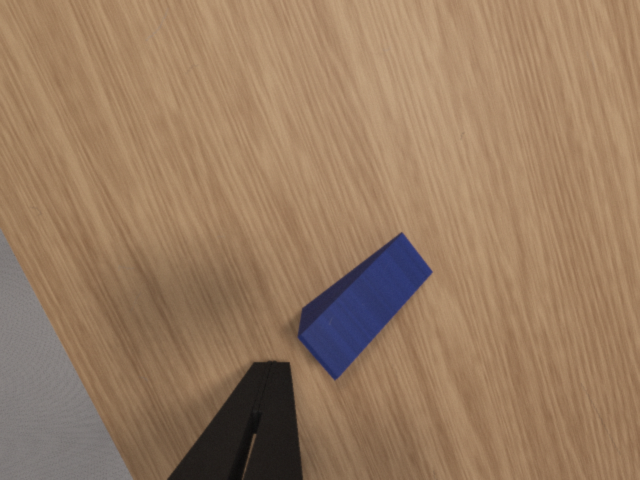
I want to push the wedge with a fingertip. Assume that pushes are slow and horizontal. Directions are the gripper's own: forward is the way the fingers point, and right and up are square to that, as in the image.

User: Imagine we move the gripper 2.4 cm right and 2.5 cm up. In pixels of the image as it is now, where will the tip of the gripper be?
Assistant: (319, 323)

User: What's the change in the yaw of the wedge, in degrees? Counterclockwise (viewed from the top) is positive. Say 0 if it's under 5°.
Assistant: 0
